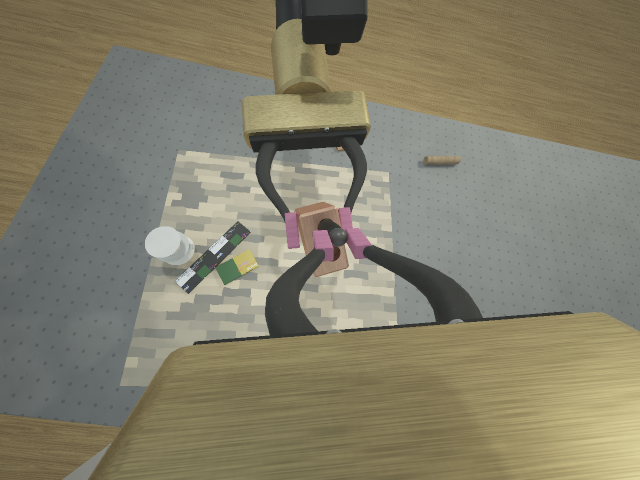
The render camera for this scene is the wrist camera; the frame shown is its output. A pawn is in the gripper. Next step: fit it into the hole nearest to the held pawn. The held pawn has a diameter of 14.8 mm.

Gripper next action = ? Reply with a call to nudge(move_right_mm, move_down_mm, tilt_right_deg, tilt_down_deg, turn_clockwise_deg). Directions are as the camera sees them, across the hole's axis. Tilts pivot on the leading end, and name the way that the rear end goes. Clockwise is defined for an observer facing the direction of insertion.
nudge(0.1, 0.0, 0, 0, 0)
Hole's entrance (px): [326, 227]
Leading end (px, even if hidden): [326, 227]
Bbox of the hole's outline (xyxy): [317, 218, 335, 236]
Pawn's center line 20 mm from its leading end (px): [332, 232]
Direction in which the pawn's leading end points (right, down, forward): [-0.18, -0.27, 0.95]
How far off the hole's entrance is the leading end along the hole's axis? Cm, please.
Can't tell exactly at this size: probably 0 to 0.9 cm. A closer look would settle it.
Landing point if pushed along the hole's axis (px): [326, 227]
